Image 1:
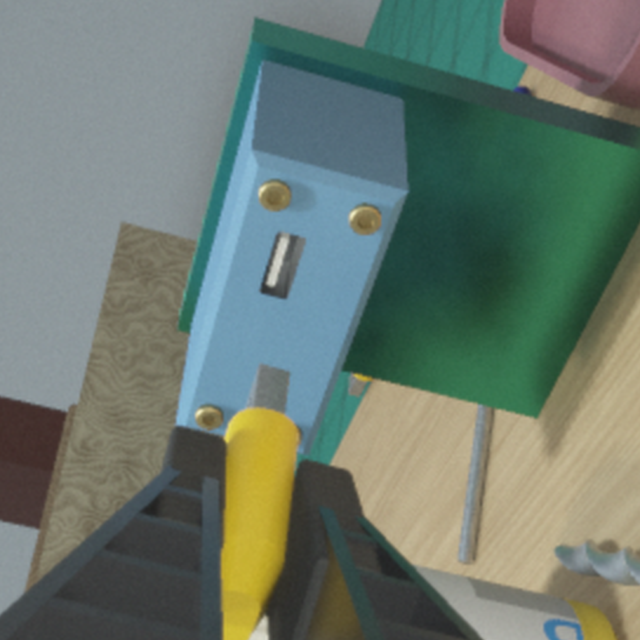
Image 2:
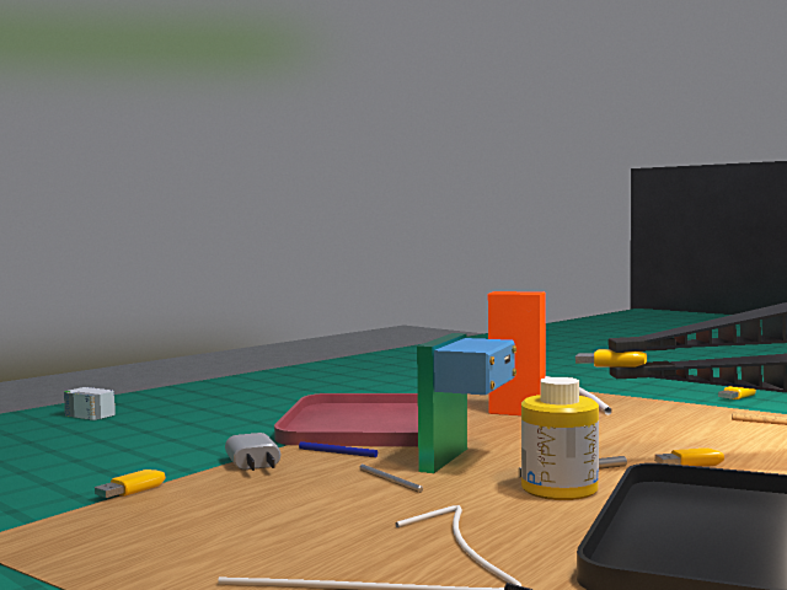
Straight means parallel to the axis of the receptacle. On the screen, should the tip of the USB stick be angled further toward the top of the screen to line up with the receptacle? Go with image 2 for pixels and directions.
Yes
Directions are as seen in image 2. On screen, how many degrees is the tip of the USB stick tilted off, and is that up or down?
2°, down
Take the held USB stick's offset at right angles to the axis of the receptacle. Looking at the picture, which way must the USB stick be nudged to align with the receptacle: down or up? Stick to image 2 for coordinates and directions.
Down
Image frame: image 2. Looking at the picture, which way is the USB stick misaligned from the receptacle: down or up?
Up
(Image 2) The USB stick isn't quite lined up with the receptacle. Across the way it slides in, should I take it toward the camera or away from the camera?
toward
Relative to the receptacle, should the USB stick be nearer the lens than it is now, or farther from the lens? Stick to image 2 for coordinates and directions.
Nearer
